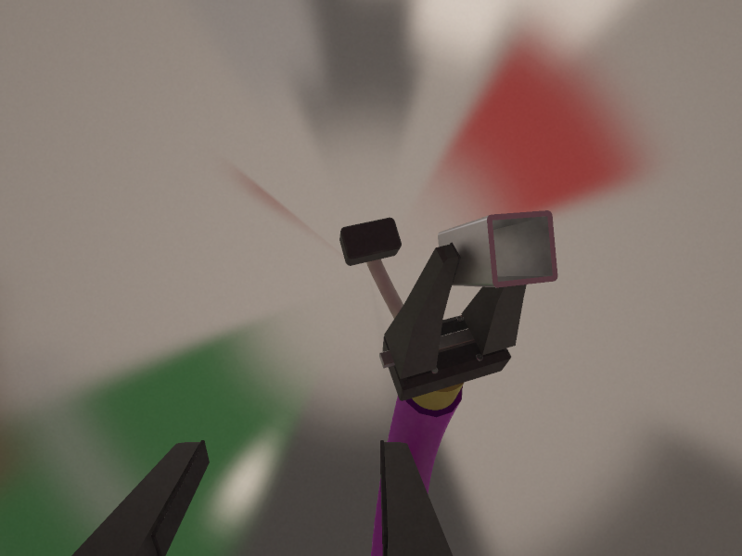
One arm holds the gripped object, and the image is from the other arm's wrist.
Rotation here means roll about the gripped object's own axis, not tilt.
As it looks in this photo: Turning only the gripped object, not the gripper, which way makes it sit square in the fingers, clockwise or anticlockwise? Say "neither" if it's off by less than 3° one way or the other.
Anticlockwise
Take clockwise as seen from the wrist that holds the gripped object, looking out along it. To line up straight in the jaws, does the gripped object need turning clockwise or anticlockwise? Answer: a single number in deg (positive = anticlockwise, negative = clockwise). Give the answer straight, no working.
-7.5
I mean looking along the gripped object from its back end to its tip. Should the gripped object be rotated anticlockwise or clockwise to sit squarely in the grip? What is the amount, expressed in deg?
Clockwise, 7.5°
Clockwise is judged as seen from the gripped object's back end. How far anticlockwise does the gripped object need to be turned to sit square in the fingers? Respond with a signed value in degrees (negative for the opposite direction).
-7.5
